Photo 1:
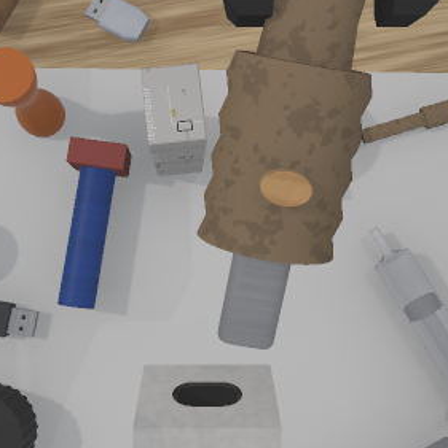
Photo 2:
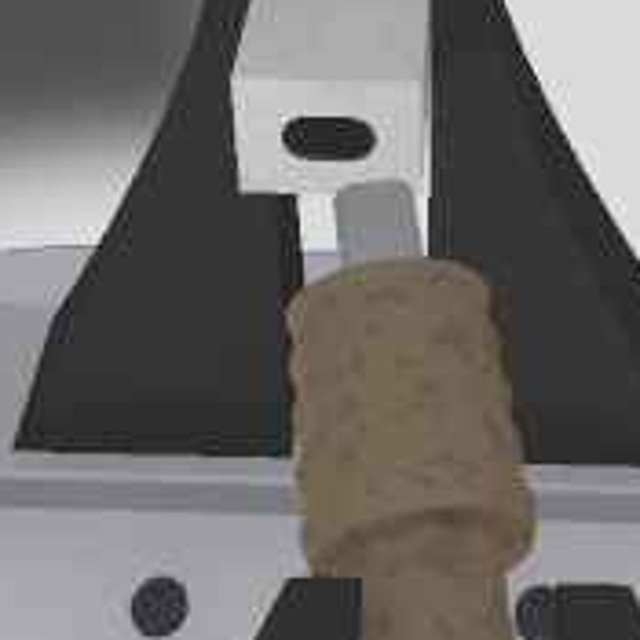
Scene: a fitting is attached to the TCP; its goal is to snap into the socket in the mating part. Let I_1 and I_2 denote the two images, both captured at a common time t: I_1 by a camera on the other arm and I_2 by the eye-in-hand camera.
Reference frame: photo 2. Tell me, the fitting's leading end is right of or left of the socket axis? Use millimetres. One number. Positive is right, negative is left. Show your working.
Tip at (373, 195), socket at (328, 138)
Gap along the axis ≈ 5.4 mm
Pushed straight in, it lands at (379, 139)
Its miss has a component of 50.0 px right
Scale that way ≈ 14.9 px/mm
Offset = 50.0 / 14.9 = 3.4 mm
So: 3.4

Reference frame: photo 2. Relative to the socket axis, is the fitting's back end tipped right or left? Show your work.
Tip at (373, 195)
20 mm back along its center line: (410, 464)
If it were straight, that would be at (343, 466)
The difference has a component of 66.6 px right
At about 19.21 px/mm, that's 66.6 / 19.21 = 3.5 mm
Its back end leans asin(3.5 / 20) = 10° that way, so its tip points left
So: right

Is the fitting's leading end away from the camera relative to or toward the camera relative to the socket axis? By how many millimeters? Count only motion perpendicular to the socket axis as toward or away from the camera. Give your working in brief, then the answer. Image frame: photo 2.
Photo 2: tip at (373, 195), socket at (328, 138)
Photo 1: tip at (244, 340), socket at (207, 393)
Let g be the gap along the axis, d the offset away from photo 2's camera, and s the offset to the right in photo 2
s ≈ 3.4 mm
In photo 2 it looks 3.1 mm out along the axis: 0.66 g + 0.75 d - 0.02 s = 3.1
In photo 1 it looks 4.6 mm out along the axis: 0.83 g - 0.55 d - 0.07 s = 4.6
Solving: g = 5.4 mm, d = -0.6 mm
So: 0.6 mm toward
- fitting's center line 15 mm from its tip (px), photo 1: (278, 182)
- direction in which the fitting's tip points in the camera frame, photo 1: [-0.17, 0.96, 0.23]
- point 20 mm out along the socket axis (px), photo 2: (291, 381)
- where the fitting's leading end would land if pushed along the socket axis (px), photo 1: (244, 393)

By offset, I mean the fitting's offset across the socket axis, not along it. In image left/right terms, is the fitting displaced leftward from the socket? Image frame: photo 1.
No

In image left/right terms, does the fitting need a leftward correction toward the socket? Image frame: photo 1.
Yes

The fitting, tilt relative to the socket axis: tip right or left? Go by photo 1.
left
